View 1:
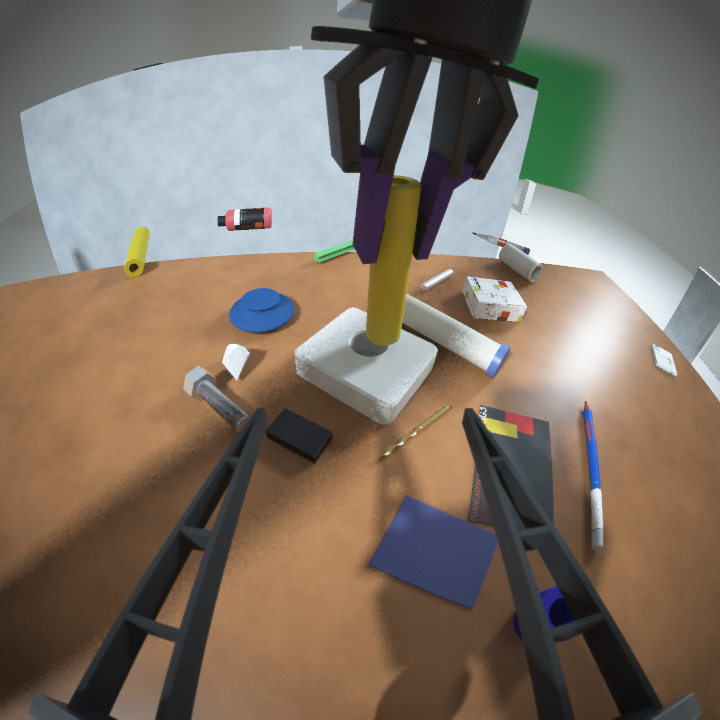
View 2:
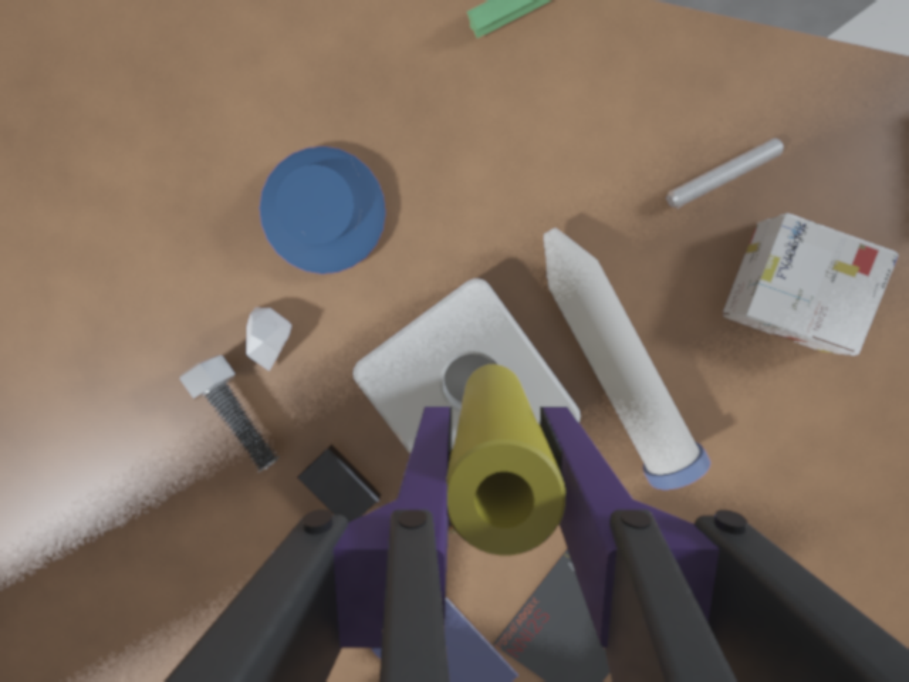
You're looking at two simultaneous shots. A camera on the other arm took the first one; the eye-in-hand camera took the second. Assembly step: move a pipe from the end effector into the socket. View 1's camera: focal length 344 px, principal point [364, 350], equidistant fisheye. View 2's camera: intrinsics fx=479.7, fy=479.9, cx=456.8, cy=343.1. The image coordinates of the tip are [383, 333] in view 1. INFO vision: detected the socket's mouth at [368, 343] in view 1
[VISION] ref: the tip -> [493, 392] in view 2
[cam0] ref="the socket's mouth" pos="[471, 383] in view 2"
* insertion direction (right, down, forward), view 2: [0.00, -0.07, 1.00]

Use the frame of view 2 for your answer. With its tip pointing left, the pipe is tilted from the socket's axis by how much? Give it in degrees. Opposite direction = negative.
-3
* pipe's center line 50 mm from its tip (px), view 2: [496, 425]
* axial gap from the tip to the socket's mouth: 8.8 mm
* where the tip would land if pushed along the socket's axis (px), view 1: [381, 343]
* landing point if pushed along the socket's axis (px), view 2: [492, 389]
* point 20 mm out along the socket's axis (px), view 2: [473, 391]
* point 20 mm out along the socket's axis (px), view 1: [371, 319]

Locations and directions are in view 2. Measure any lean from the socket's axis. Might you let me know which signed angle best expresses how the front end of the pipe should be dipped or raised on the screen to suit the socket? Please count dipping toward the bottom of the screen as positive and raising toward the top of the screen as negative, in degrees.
+2°

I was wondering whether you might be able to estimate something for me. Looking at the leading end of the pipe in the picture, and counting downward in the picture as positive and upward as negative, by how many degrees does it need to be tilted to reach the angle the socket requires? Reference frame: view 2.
+2°

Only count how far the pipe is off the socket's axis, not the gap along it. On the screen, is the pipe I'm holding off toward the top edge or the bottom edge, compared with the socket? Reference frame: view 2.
bottom

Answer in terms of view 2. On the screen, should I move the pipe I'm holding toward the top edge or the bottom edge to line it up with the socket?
top

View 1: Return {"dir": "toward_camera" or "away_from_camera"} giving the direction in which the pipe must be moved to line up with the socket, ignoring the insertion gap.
{"dir": "toward_camera"}

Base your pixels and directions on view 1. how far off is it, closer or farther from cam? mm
farther, 1.6 mm
